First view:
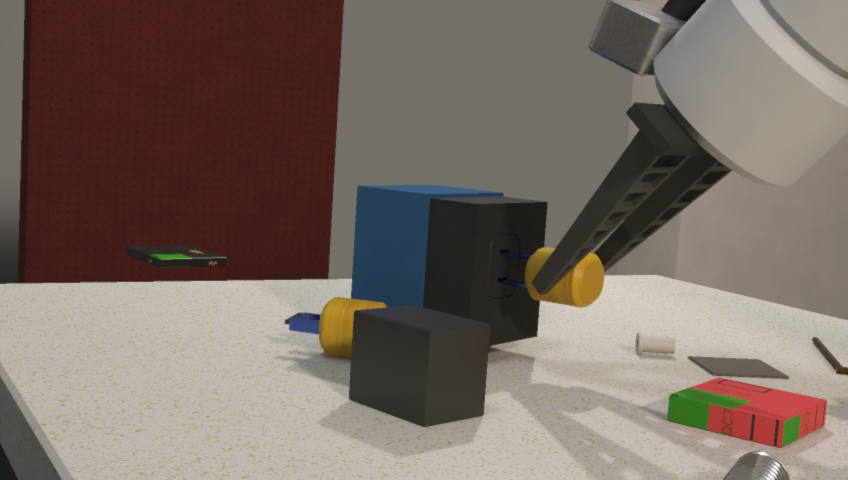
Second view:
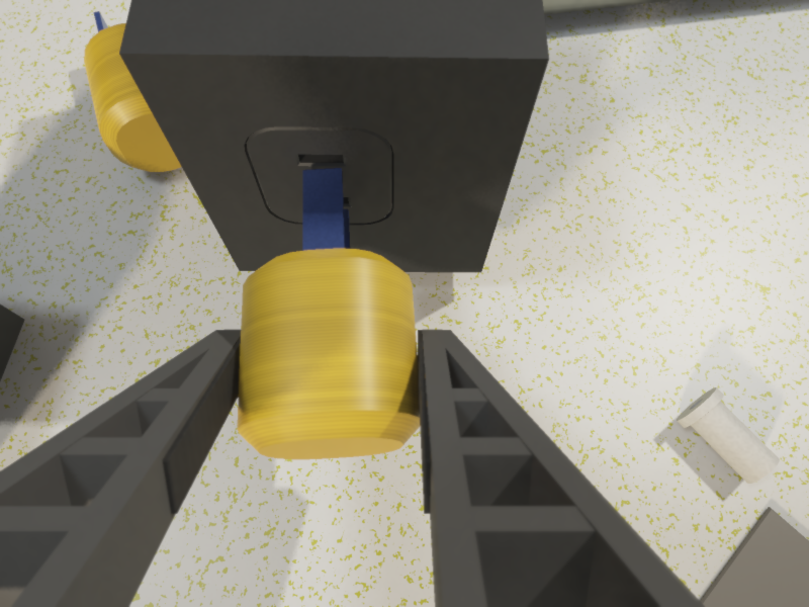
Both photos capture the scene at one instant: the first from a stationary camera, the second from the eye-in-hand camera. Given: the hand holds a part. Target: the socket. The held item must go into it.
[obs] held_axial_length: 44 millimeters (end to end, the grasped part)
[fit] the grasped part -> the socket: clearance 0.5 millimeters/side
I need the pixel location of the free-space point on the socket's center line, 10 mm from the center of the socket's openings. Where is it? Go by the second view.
[322, 233]
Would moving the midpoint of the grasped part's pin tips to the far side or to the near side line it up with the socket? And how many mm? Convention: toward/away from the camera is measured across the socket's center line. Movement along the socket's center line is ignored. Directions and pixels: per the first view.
Near side, 0.5 mm
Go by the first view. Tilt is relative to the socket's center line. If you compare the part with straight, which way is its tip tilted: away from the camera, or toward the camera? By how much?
Toward the camera, 4 degrees
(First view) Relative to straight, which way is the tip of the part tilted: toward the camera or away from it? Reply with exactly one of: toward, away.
toward
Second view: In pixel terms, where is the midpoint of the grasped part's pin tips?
[327, 191]
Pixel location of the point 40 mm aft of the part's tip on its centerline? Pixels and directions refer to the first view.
[585, 280]
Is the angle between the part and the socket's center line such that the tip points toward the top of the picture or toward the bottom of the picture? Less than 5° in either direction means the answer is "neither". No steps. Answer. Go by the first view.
neither
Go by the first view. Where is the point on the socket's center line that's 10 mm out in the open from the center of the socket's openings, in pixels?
[522, 269]
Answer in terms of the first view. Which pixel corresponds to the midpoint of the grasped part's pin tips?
[507, 268]
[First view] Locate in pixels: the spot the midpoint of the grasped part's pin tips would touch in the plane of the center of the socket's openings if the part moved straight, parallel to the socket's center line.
[504, 267]
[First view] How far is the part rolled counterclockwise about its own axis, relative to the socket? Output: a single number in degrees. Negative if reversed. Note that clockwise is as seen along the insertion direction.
1
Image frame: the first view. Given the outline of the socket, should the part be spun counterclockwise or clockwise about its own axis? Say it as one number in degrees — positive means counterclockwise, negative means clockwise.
-1
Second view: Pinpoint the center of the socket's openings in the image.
[325, 182]
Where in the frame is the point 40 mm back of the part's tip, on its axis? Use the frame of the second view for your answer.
[331, 422]
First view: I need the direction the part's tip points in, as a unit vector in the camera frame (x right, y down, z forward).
[-0.81, -0.12, 0.58]
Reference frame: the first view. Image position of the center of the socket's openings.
[504, 266]
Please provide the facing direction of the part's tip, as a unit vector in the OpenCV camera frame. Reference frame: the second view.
[-0.06, -0.92, 0.38]
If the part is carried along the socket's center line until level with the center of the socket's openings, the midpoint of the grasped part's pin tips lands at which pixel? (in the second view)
[327, 184]
